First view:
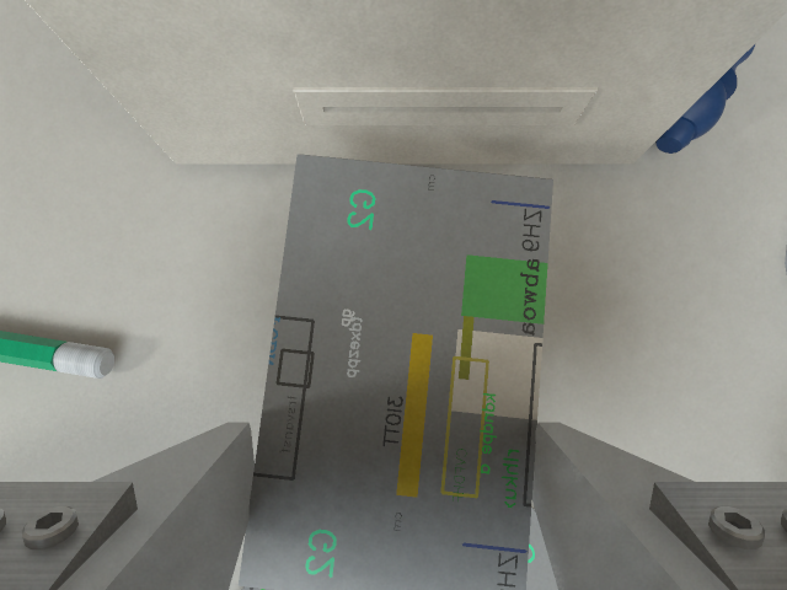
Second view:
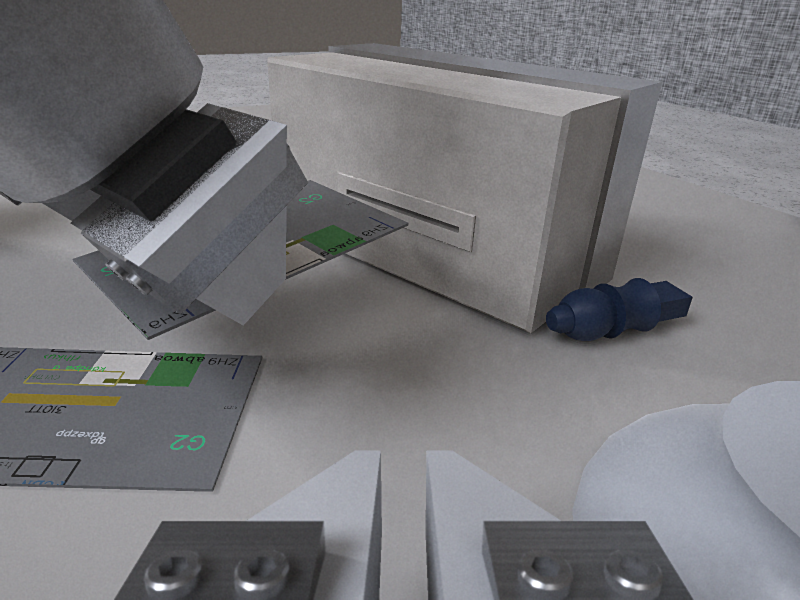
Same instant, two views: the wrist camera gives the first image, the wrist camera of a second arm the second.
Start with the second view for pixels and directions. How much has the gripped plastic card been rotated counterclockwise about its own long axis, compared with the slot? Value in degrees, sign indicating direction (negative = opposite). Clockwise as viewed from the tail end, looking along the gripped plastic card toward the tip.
0
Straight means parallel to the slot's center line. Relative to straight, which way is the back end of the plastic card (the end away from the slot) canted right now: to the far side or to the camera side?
Far side
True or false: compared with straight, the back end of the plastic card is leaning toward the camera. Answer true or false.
false
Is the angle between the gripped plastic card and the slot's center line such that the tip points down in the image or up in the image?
up
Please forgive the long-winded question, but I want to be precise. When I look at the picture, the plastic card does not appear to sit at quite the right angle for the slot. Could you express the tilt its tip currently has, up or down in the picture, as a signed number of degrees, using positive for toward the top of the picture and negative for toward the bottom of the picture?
+2°
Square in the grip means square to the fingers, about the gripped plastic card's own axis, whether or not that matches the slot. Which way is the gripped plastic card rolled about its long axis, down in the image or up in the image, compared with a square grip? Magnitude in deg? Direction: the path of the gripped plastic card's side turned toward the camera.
0°
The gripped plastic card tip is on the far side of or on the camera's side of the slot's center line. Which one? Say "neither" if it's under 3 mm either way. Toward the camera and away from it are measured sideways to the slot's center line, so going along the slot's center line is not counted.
neither
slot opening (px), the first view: [442, 109]
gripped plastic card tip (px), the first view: [424, 166]
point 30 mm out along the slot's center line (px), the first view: [445, 232]
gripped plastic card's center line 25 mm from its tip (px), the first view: [412, 283]
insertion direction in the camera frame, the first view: [0.00, -0.98, 0.21]
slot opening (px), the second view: [398, 209]
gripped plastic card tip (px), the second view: [355, 200]
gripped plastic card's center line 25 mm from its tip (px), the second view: [296, 222]
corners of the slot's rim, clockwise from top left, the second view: [346, 189], [458, 227], [458, 233], [346, 194]
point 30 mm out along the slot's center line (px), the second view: [340, 231]
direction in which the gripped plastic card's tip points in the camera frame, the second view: [0.73, -0.39, 0.57]
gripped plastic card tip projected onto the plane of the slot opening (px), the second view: [389, 189]
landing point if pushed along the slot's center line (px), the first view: [423, 91]
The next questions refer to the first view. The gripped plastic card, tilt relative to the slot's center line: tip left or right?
right
